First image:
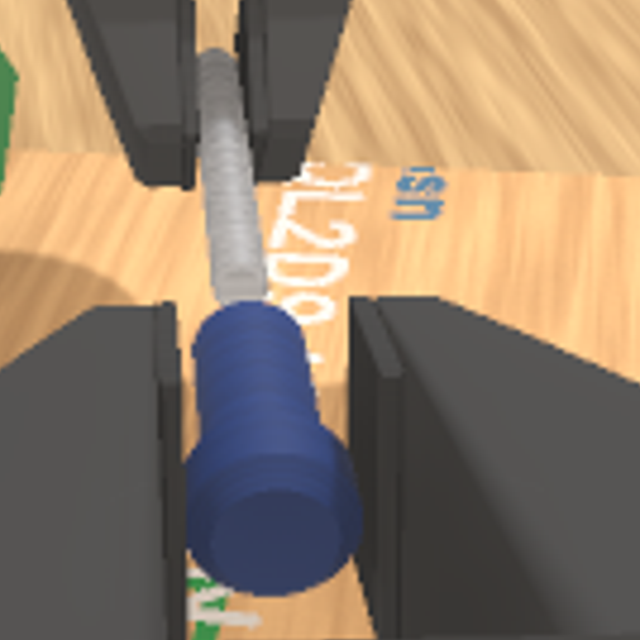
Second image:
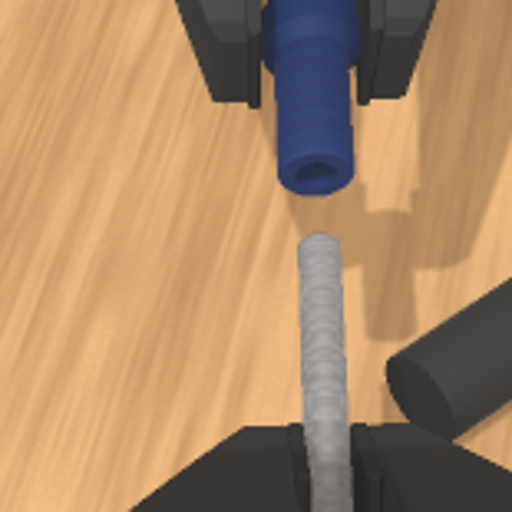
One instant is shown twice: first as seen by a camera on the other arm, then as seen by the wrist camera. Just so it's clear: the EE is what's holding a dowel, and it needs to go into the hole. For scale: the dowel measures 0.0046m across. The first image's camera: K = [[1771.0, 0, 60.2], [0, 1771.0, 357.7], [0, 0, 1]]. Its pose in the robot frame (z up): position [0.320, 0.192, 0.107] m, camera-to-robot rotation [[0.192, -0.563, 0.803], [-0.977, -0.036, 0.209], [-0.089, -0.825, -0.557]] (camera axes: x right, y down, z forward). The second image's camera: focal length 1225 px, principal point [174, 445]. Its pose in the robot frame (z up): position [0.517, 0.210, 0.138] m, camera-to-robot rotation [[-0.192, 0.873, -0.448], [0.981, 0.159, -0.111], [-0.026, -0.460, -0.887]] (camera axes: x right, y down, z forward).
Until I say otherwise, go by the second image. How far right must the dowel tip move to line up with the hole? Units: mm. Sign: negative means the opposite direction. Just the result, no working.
0

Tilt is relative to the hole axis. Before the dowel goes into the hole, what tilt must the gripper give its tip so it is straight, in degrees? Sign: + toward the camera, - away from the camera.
+2°
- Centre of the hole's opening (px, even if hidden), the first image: [248, 347]
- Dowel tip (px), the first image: [240, 290]
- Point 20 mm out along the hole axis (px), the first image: [231, 225]
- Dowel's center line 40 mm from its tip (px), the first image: [215, 82]
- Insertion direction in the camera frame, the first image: [-0.02, 0.52, -0.85]
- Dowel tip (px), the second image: [318, 242]
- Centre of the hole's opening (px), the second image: [316, 176]
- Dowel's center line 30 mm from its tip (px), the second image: [328, 502]
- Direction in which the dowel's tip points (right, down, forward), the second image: [0.02, -0.90, 0.44]
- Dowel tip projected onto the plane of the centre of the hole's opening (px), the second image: [315, 175]
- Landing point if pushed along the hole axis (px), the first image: [248, 346]

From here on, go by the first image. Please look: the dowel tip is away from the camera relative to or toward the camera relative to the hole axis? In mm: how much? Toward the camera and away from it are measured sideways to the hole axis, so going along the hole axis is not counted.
0 mm
